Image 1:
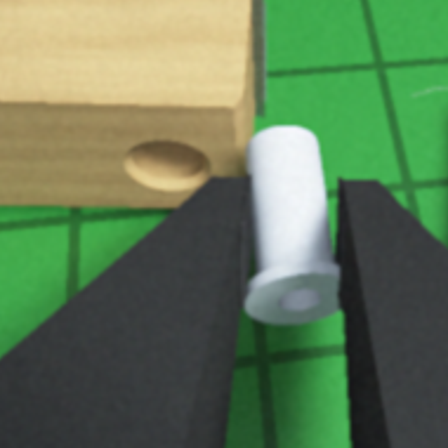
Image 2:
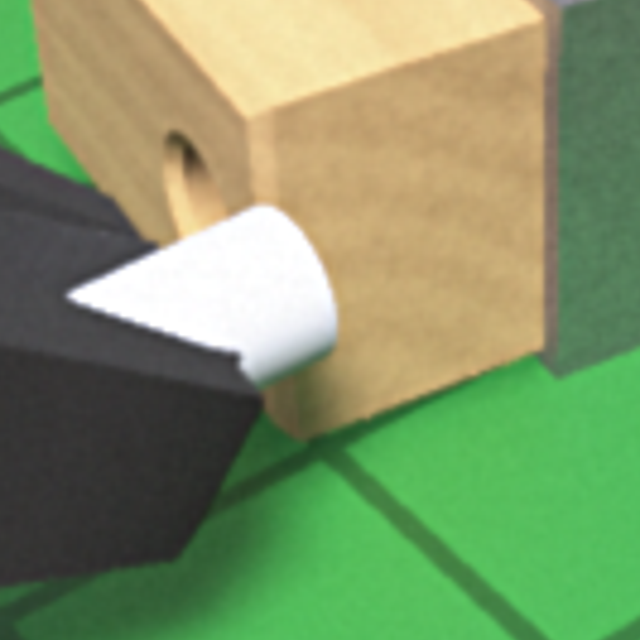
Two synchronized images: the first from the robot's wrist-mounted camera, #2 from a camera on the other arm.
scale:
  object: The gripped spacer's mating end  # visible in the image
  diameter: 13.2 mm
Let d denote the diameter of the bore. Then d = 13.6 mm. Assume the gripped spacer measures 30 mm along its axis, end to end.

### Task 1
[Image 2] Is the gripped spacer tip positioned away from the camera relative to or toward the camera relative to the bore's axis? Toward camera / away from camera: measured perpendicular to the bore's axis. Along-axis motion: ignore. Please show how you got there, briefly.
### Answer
Image 2: tip at (290, 283), bore at (200, 218)
Image 1: tip at (281, 148), bore at (168, 165)
Let g be the gap along the axis, d the offset away from image 2's camera, and s the offset downward in image 2
s ≈ 7.7 mm
In image 2 it looks -5.0 mm out along the axis: 0.96 g + 0.28 d - 0.01 s = -5.0
In image 1 it looks 19.7 mm across the axis (right is positive): -0.65 d + 0.76 s = 19.7
Solving: g = 1.1 mm, d = -21.3 mm
Answer: toward

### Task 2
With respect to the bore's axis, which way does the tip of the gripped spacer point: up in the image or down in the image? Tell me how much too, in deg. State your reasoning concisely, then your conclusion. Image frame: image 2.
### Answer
Tip at (290, 283)
10 mm back along its center line: (183, 334)
If it were straight, that would be at (175, 325)
The difference has a component of 10.8 px down in the image
At about 12.77 px/mm, that's 10.8 / 12.77 = 0.8 mm
Its tail end leans asin(0.8 / 10) = 5° that way, so its tip points up in the image
Answer: up, 5°

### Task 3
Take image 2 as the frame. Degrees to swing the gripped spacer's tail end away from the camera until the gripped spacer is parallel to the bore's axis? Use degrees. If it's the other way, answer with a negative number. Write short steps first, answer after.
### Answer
If it were straight, the gripped spacer would be seen about 72° from end-on
It's seen about 67° from end-on
Its tail end leans 72 - 67 = 5° toward the camera, so its tip points away from the camera
Answer: +5
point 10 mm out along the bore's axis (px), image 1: (161, 211)
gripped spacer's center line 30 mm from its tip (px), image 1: (299, 298)
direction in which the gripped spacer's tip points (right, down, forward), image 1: [-0.16, -0.77, 0.62]
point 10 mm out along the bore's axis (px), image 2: (96, 255)
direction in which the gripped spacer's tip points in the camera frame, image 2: [0.79, -0.44, 0.43]
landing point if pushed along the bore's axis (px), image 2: (301, 279)
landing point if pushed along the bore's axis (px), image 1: (281, 144)
